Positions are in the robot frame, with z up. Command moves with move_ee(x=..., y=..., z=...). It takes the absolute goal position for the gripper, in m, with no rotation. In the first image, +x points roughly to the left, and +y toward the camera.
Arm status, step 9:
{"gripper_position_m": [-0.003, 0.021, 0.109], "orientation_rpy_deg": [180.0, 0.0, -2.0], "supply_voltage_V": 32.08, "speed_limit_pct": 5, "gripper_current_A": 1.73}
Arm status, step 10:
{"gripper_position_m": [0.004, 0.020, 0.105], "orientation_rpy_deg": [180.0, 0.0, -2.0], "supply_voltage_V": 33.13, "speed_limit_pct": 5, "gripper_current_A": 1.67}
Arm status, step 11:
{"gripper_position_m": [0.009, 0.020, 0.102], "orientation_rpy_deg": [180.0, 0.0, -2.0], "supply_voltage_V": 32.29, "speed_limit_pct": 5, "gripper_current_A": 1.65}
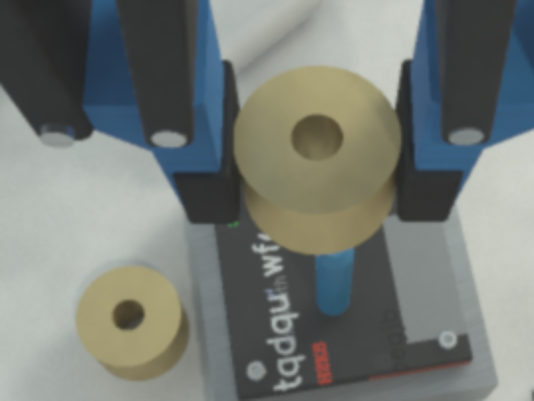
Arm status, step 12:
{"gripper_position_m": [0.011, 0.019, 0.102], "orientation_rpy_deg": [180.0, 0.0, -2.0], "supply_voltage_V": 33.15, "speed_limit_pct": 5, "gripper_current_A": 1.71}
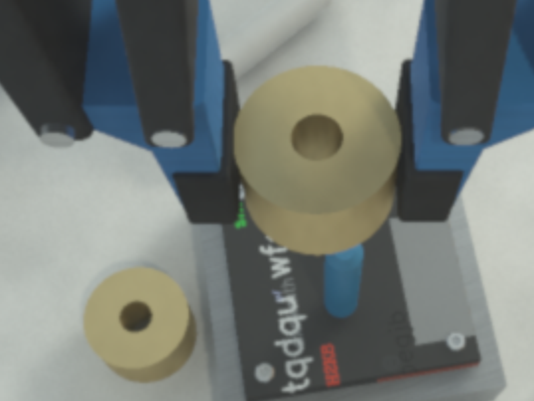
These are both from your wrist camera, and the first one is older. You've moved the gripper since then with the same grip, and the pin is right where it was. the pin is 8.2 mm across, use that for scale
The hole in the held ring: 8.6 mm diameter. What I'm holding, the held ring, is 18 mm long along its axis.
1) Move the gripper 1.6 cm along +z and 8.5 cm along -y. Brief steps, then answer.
Now at [0.011, 0.019, 0.102]
Move by [0.000, -0.085, 0.016]
x: 0.011 + 0.000 = 0.011
y: 0.019 - 0.085 = -0.066
z: 0.102 + 0.016 = 0.118
Answer: move_ee(x=0.011, y=-0.066, z=0.118)

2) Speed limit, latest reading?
5%
